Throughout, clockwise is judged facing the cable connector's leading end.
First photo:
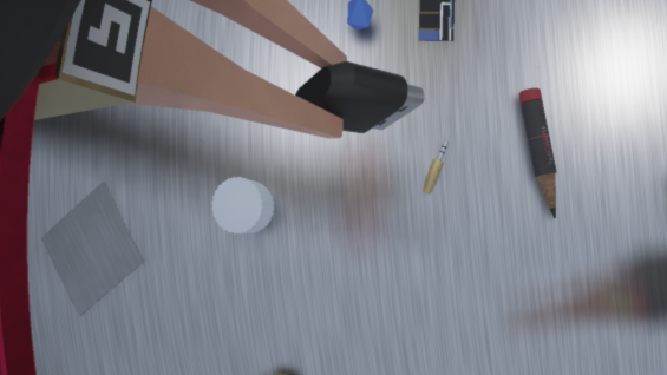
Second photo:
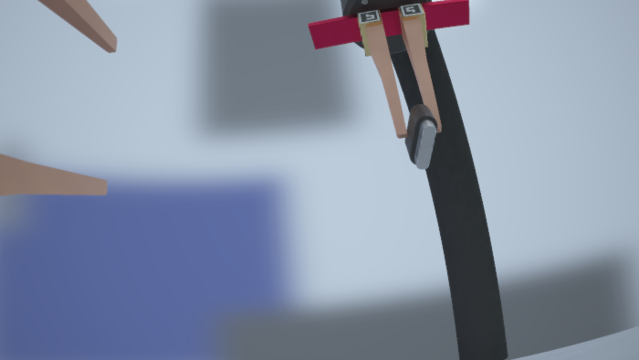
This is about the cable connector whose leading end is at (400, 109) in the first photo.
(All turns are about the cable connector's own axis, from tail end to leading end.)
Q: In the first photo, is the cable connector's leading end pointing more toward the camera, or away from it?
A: away
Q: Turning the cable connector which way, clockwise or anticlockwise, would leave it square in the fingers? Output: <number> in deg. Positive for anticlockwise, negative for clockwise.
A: +18
